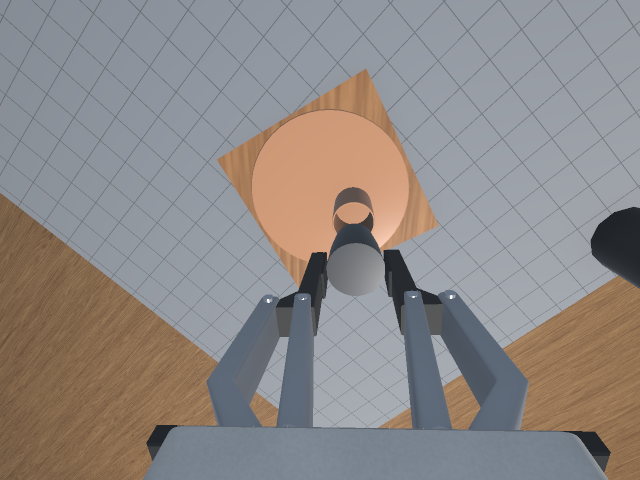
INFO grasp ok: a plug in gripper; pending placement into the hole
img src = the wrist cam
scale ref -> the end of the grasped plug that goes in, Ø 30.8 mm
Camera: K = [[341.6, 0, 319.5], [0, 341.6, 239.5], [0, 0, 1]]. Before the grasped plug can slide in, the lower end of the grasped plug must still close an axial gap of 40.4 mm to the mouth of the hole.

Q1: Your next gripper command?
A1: It's lined up and straight, so guide it straight in.

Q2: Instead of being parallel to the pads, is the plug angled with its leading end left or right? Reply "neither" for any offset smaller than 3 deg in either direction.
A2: neither
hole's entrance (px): (353, 222)
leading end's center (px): (354, 241)
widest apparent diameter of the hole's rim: 40 px
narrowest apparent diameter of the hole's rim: 38 px
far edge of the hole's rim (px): (354, 241)
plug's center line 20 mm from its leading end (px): (354, 253)
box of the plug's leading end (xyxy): [335, 223, 373, 258]
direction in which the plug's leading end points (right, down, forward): [0.08, -0.36, 0.93]
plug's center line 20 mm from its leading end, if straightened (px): (354, 253)
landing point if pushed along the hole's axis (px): (353, 222)
